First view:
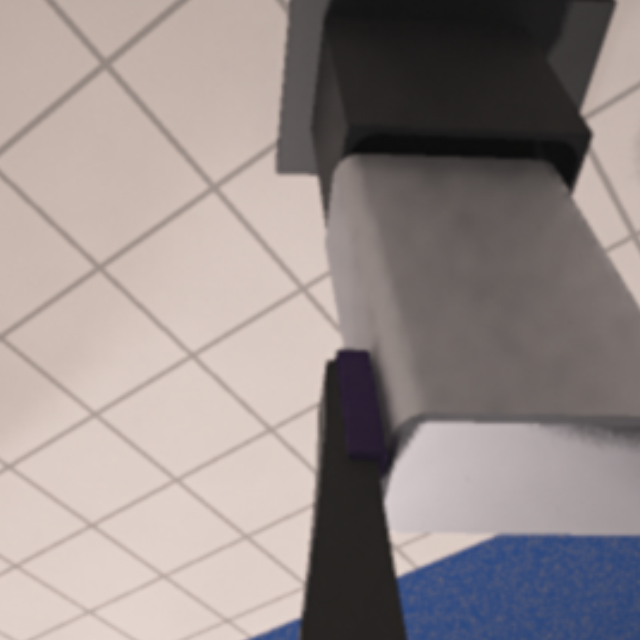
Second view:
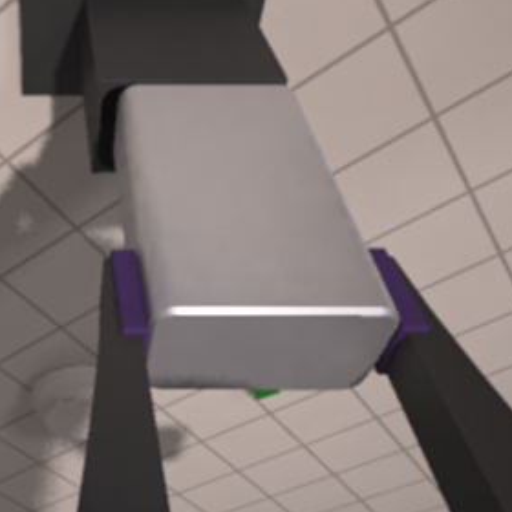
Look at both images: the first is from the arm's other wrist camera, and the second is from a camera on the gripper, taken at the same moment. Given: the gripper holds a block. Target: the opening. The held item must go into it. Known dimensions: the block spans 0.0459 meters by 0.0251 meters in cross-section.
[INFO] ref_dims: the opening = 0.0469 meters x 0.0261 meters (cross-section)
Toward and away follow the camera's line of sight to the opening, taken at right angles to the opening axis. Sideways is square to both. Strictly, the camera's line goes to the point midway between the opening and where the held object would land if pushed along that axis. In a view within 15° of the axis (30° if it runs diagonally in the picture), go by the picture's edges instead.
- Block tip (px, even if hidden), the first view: (437, 210)
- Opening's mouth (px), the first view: (455, 195)
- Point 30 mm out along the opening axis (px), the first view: (485, 278)
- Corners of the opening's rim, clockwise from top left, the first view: (352, 132), (585, 141), (546, 251), (336, 243)
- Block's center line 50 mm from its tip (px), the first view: (493, 359)
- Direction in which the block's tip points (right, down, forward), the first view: [-0.03, -0.68, 0.73]
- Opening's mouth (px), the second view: (184, 129)
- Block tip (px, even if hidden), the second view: (200, 125)
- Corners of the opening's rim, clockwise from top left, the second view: (102, 86), (281, 85), (258, 168), (96, 169)
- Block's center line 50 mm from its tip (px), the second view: (235, 252)
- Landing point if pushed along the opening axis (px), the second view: (199, 121)
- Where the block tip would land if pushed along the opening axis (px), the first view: (435, 205)

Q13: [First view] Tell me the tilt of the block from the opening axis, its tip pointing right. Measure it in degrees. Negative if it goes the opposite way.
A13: -2

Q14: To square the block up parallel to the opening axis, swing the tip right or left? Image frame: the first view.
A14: Right

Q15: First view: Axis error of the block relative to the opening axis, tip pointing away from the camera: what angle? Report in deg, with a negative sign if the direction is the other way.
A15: 1

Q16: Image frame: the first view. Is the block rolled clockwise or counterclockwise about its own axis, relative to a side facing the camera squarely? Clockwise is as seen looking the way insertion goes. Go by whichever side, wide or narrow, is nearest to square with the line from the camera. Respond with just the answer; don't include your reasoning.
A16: Clockwise

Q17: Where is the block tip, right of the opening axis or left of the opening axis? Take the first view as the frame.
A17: Left

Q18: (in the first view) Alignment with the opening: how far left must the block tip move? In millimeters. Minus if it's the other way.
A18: -4.5

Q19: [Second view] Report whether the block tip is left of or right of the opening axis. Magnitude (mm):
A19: Right, 4.4 mm

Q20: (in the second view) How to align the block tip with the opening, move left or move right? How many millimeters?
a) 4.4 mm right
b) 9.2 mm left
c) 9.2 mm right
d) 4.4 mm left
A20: d

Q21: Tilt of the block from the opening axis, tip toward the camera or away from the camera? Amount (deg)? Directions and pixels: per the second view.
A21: Toward, 1°
